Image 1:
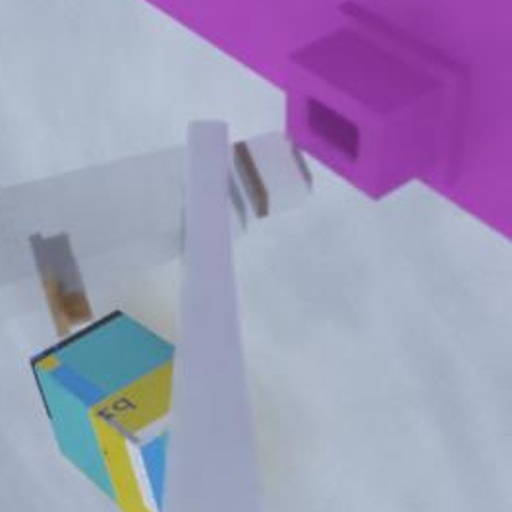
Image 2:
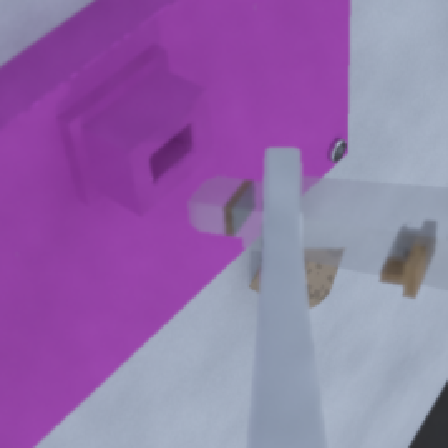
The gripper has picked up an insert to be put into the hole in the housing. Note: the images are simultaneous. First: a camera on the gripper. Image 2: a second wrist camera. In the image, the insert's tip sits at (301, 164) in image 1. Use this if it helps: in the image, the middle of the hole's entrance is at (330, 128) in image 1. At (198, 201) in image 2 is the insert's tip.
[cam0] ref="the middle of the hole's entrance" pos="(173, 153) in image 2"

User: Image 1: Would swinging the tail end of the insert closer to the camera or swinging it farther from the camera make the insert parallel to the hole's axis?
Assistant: closer

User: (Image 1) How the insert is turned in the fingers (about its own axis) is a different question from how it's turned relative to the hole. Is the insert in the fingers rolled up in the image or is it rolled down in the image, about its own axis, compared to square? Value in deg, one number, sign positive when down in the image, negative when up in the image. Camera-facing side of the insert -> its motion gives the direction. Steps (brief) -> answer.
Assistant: Across its tip, its midline runs from (291, 142) to (312, 186)
Square in the fingers, that would run from (291, 146) to (312, 182)
So it's rolled about 11° down in the image
=> +11

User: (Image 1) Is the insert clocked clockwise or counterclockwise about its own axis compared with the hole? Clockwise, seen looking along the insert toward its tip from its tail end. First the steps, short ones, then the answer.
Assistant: Across its tip, its midline runs from (291, 142) to (312, 186)
Matched to the hole, that would run from (291, 147) to (312, 181)
So it's rolled about 14° clockwise
=> clockwise

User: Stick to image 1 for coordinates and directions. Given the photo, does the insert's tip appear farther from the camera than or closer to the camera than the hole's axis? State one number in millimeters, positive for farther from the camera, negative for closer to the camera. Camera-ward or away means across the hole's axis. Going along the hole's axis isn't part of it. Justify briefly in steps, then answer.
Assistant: Image 1: tip at (301, 164), hole at (330, 128)
Image 2: tip at (198, 201), hole at (173, 153)
Let g be the gap along the axis, d the offset away from image 1's camera, and s the offset downward in image 1
s ≈ 2.2 mm
In image 1 it looks 4.8 mm out along the axis: 0.84 g + 0.55 d = 4.8
In image 2 it looks 4.4 mm across the axis (down is positive): -0.98 d + 0.19 s = 4.4
Solving: g = 8.4 mm, d = -4.1 mm
=> -4.1

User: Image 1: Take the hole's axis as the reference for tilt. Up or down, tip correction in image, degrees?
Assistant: Up 12°

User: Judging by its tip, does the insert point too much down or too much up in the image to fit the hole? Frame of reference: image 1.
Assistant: down
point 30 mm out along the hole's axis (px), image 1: (135, 233)
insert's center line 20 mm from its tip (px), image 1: (141, 212)
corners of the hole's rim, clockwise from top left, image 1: (305, 95), (357, 128), (354, 162), (304, 128)
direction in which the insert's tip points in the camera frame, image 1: [0.96, -0.29, 0.02]
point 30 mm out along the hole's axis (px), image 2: (338, 241)
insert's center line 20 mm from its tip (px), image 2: (333, 220)
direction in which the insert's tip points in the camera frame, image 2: [-0.90, -0.15, 0.41]
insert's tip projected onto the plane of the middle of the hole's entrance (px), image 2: (155, 177)
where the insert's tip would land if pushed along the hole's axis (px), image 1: (355, 134)

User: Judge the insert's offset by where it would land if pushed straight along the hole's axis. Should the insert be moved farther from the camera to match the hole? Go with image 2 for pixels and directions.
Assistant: Yes

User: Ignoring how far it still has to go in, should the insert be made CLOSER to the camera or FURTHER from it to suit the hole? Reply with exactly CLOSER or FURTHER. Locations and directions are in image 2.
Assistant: FURTHER
